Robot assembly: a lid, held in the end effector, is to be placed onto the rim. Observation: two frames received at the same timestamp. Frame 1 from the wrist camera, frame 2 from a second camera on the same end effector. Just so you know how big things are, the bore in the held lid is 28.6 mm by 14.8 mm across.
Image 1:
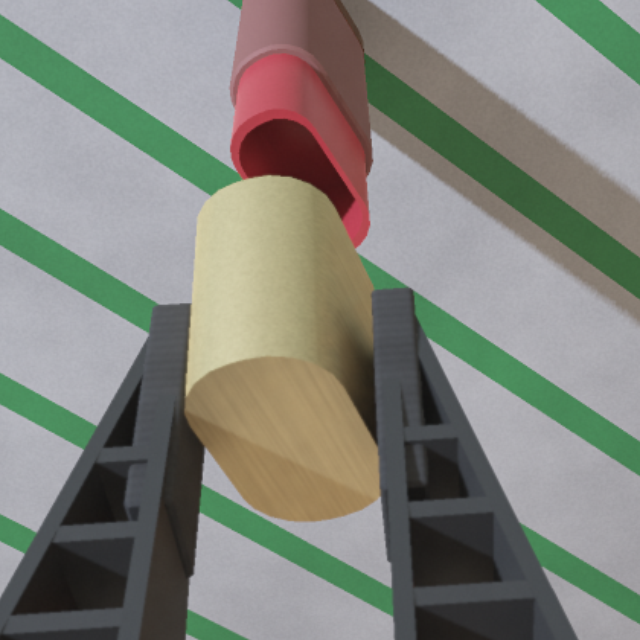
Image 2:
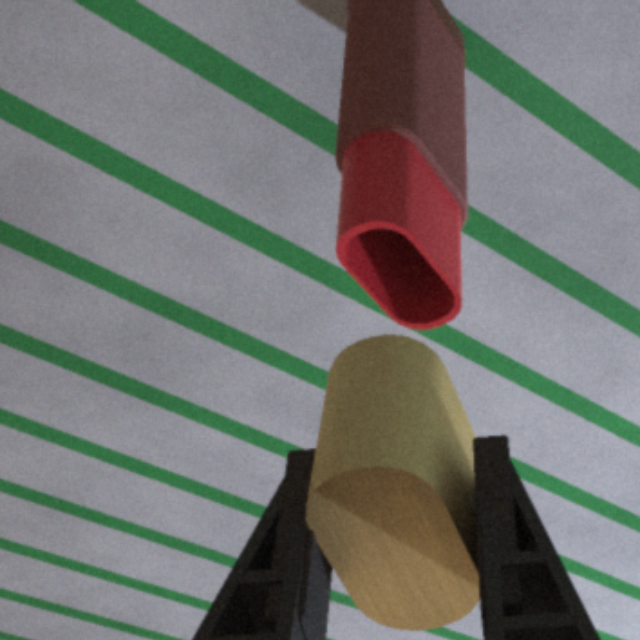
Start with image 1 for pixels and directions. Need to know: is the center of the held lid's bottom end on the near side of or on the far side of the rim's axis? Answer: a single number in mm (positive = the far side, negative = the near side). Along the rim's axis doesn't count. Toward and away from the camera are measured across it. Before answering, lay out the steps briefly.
Image 1: leading end at [289, 264], rim at [301, 187]
Image 2: leading end at [406, 417], rim at [400, 278]
Let g be the gap along the axis, d the offset away from image 1's camera, and s the offset to the right in image 1
s ≈ -1.5 mm
In image 1 it looks 10.5 mm out along the axis: 0.45 g + 0.9 d + 0.01 s = 10.5
In image 2 it looks 22.0 mm out along the axis: 0.71 g - 0.7 d + 0.01 s = 22.0
Solving: g = 28.5 mm, d = -2.6 mm
Answer: -2.6

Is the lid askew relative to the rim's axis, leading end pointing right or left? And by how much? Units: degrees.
left, 2°

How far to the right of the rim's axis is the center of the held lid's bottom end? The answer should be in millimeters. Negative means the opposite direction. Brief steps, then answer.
Leading end at [289, 264], rim at [301, 187]
Gap along the axis ≈ 28.5 mm
Pushed straight on, it lands at [292, 173]
Its miss has a component of 9.5 px left
Scale that way ≈ 6.43 px/mm
Offset = 9.5 / 6.43 = 1.5 mm
Answer: -1.5

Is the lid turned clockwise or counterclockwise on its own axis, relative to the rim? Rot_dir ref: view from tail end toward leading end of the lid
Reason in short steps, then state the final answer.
Across its leading end, its midline runs from [225, 282] to [354, 246]
Matched to the rim, that would run from [231, 290] to [349, 237]
So it's rolled about 11° clockwise
Answer: clockwise

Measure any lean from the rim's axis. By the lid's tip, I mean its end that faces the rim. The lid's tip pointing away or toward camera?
toward

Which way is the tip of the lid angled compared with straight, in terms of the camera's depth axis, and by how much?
Toward the camera, 14°

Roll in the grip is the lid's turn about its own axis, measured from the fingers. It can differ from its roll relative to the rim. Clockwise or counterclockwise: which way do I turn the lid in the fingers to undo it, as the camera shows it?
clockwise

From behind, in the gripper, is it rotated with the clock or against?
against
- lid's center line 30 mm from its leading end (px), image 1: [290, 440]
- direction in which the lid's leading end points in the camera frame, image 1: [-0.06, -0.72, 0.70]
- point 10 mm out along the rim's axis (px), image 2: [399, 321]
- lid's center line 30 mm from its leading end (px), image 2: [397, 550]
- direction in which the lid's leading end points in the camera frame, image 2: [-0.02, -0.64, 0.77]
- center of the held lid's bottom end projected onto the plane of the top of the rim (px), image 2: [409, 288]

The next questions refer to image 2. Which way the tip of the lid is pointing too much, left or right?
It points too much to the right.

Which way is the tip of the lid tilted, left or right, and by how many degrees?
Right, 2 degrees
